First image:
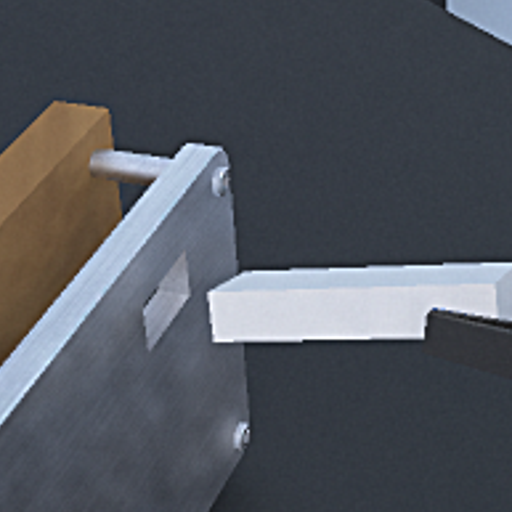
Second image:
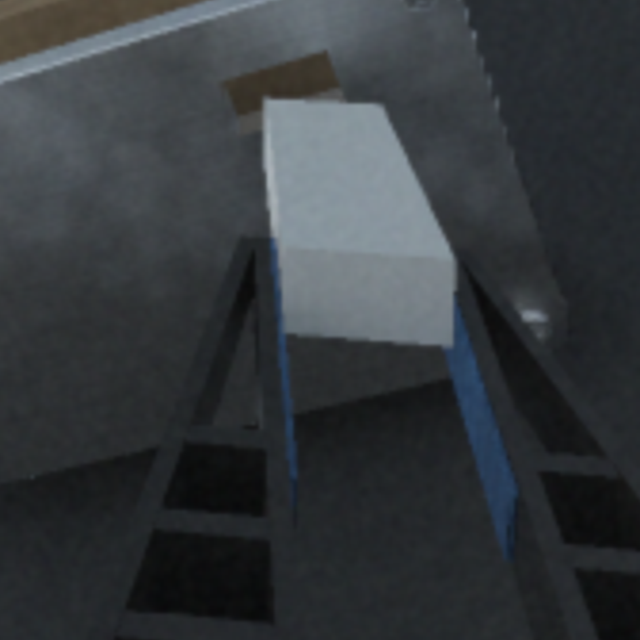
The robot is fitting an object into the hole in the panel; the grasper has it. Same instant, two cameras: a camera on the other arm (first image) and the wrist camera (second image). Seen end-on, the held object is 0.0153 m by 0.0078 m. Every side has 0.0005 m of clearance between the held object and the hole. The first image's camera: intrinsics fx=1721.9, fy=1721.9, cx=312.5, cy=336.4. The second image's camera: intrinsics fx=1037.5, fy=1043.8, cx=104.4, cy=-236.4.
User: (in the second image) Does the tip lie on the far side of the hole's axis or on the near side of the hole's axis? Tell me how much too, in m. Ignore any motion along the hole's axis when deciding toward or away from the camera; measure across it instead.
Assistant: far side, 0.0014 m
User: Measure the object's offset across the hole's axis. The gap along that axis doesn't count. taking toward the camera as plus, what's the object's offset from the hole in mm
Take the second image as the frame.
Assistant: -1.4 mm
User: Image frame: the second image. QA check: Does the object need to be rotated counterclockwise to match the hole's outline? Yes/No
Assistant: Yes
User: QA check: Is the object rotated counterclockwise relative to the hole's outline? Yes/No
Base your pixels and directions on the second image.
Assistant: No
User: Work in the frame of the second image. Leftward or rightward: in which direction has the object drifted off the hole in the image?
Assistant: Rightward
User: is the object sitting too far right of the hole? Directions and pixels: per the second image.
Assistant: yes
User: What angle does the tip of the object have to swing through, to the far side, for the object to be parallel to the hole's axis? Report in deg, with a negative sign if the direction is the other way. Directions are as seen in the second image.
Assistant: -11
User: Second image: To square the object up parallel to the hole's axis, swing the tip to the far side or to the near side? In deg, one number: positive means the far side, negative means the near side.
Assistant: -11
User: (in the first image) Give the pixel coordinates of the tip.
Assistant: [229, 305]
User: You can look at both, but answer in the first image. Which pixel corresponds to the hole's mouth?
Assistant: [167, 300]
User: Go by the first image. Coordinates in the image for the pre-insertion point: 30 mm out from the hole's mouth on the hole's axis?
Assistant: [349, 332]
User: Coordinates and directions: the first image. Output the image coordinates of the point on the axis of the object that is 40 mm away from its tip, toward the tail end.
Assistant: [476, 299]
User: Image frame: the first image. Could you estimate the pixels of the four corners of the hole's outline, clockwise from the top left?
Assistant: [185, 249], [189, 295], [148, 353], [142, 305]
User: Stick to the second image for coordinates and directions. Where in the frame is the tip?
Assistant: [322, 131]
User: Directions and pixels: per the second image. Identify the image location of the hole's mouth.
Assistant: [281, 93]
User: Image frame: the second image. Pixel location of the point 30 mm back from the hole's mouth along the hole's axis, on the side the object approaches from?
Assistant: [296, 221]
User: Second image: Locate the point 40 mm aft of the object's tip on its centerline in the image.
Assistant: [360, 270]
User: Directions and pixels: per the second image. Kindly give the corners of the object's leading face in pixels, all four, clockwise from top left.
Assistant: [265, 98], [381, 104], [380, 164], [264, 157]
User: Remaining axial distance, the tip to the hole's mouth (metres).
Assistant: 0.0086 m
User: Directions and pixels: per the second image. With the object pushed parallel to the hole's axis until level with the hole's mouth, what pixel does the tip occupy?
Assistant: [316, 99]
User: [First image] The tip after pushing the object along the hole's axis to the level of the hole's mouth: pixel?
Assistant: [179, 297]
